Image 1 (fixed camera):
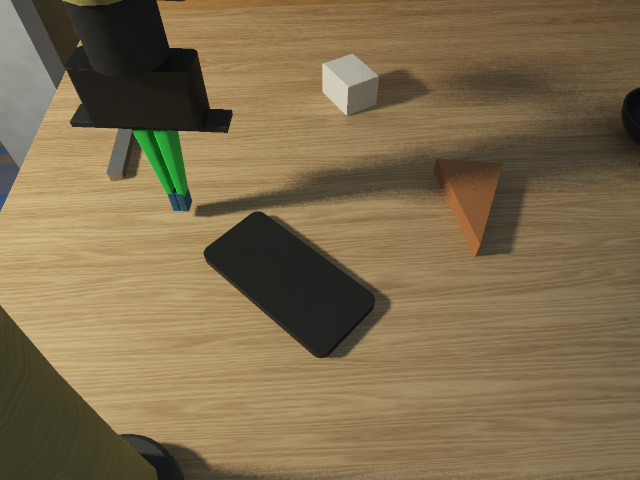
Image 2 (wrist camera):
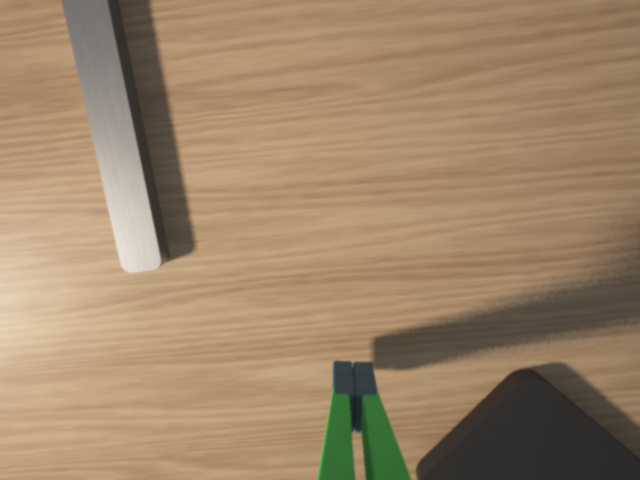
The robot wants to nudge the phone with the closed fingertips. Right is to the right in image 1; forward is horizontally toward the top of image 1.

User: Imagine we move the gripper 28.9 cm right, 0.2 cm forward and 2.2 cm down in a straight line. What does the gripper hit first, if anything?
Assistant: The phone
